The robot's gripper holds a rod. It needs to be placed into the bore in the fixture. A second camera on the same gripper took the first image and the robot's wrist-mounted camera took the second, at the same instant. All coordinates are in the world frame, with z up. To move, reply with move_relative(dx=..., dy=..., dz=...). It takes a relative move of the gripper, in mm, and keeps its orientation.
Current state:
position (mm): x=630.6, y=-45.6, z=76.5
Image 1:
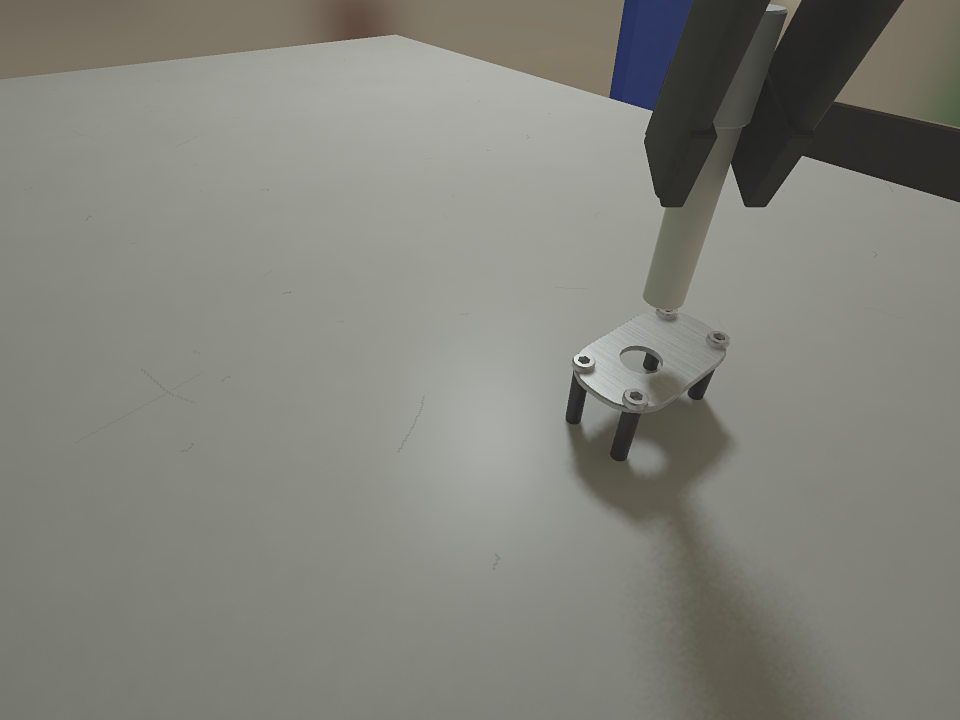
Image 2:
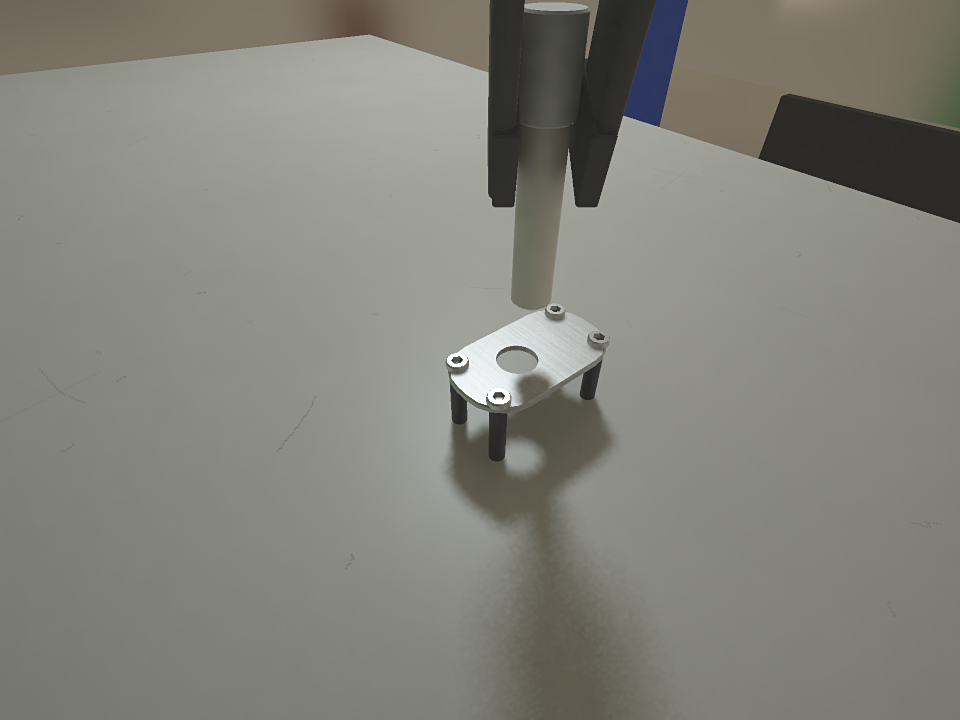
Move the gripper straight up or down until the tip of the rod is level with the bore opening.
move_relative(dx=0.0, dy=0.0, dz=-17.6)
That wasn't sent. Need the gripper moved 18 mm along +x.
move_relative(dx=18.0, dy=0.0, dz=0.0)
